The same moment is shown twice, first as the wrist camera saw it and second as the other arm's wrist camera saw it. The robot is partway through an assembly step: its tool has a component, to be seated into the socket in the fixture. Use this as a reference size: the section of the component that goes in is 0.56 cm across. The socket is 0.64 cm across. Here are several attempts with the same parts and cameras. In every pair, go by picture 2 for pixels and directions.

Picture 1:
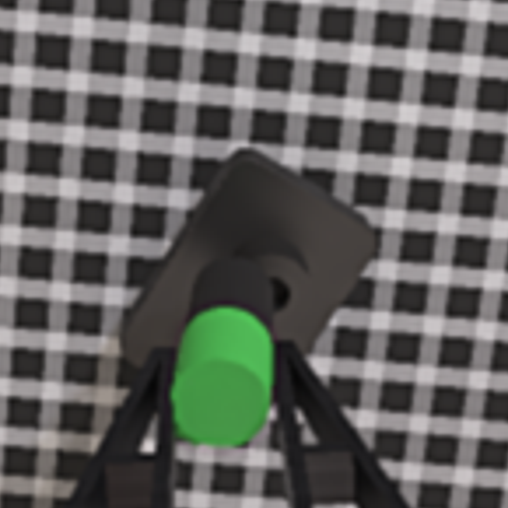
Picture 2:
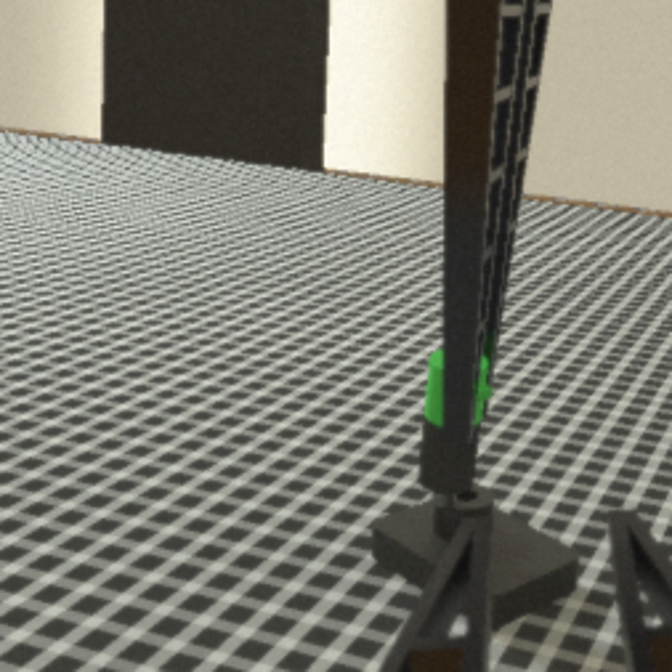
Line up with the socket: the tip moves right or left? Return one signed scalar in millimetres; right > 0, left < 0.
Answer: +4.7

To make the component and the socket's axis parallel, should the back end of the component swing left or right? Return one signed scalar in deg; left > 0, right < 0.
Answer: +2
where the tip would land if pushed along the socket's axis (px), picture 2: (443, 503)
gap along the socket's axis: 0.4 mm

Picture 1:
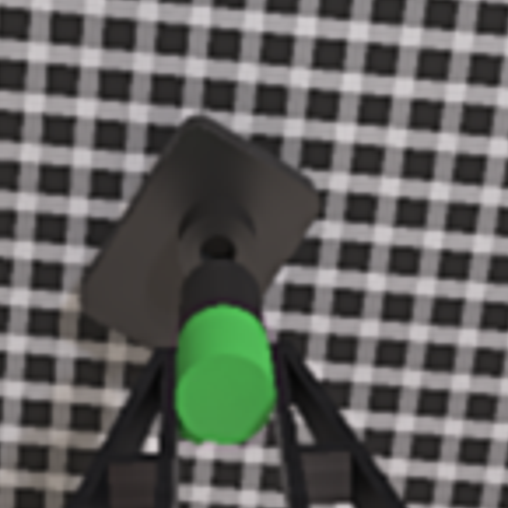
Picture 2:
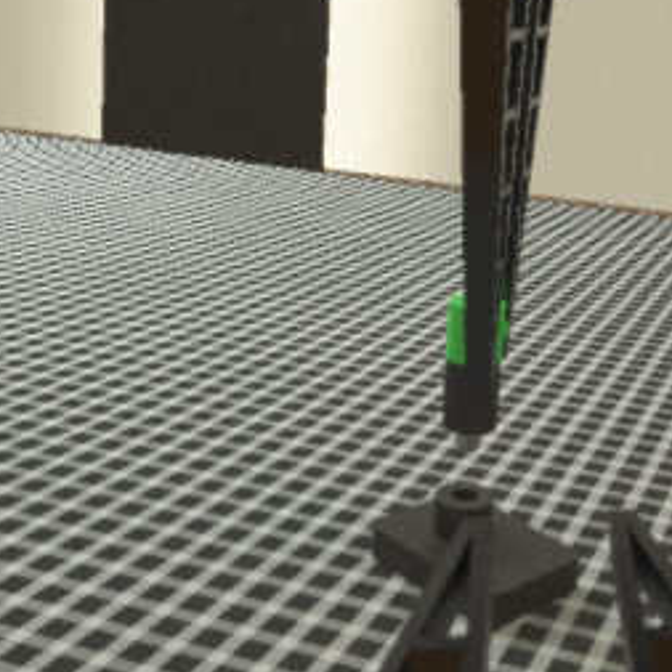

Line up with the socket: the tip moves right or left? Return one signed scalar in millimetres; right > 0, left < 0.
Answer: 0.0

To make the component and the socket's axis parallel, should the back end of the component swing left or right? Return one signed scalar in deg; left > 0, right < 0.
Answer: 0
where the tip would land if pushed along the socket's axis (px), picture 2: (464, 495)
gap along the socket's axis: 11.2 mm

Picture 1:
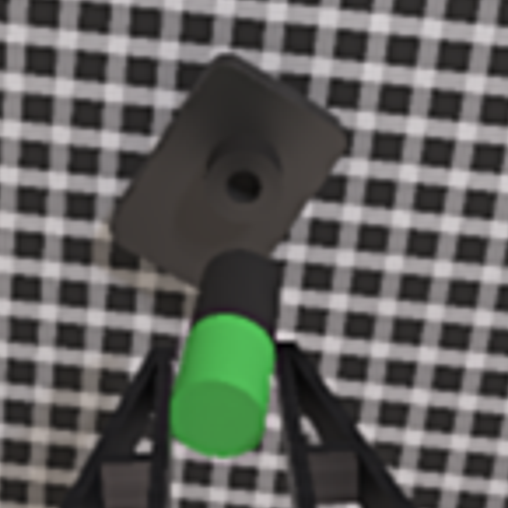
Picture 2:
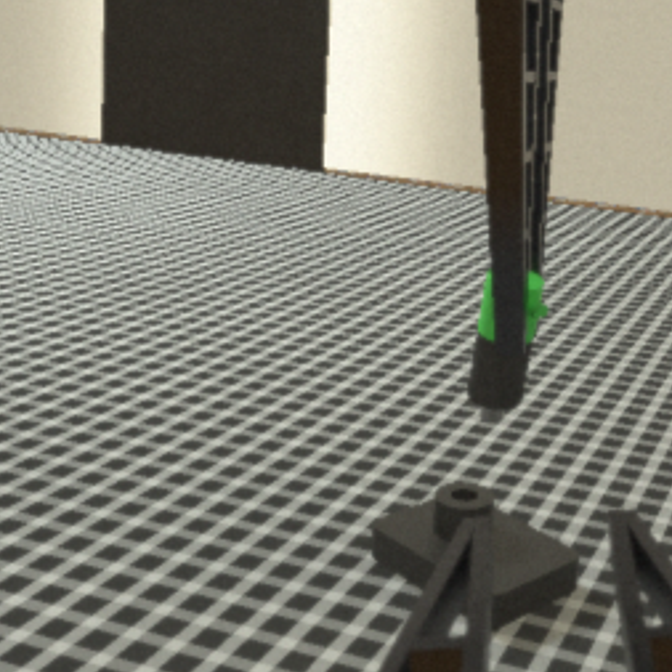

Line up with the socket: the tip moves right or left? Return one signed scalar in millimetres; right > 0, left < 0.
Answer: -4.6

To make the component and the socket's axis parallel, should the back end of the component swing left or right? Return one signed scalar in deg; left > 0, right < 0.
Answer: +6
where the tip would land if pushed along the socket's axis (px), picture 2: (485, 497)
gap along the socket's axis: 18.9 mm

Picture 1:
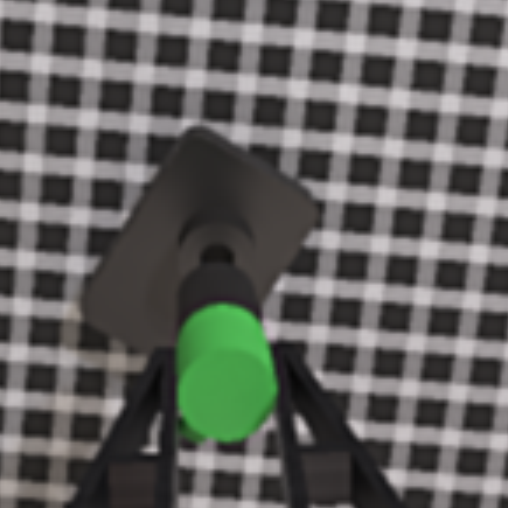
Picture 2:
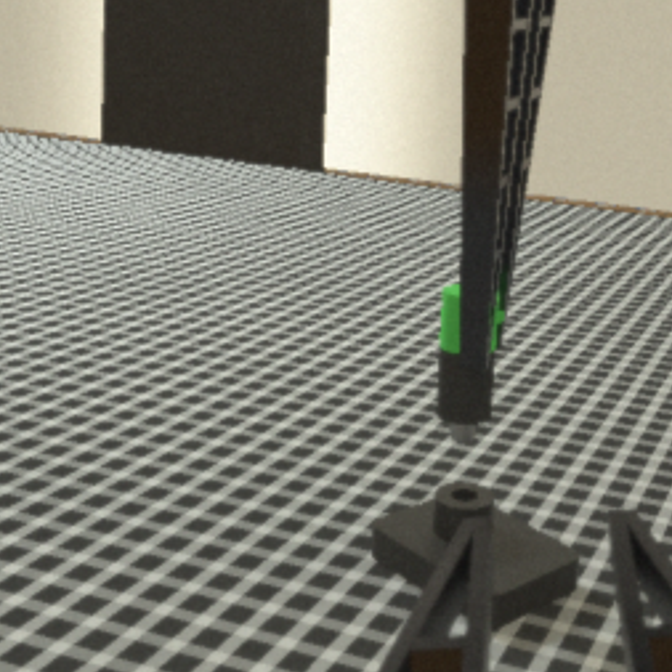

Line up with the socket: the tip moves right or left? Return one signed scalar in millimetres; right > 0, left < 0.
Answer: +1.3

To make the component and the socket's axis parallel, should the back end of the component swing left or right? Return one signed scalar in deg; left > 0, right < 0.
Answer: 0
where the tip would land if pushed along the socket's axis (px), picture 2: (458, 495)
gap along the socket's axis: 13.4 mm
